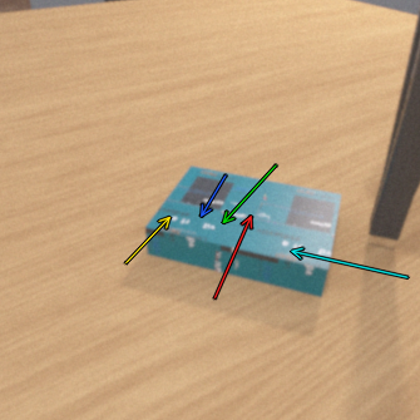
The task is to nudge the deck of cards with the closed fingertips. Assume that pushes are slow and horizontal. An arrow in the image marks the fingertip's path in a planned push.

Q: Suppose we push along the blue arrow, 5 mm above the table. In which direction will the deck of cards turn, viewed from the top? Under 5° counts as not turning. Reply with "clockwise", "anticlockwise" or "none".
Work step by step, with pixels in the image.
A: The push goes from [225, 175] to [201, 215].
In the image, it goes mostly down.
The center of mass is at [248, 223]. Projected to the push's height, it's at [247, 229].
The push's line passes left of the center of mass.
Pushing down, left of the center of mass, turns it counterclockwise.
Answer: anticlockwise
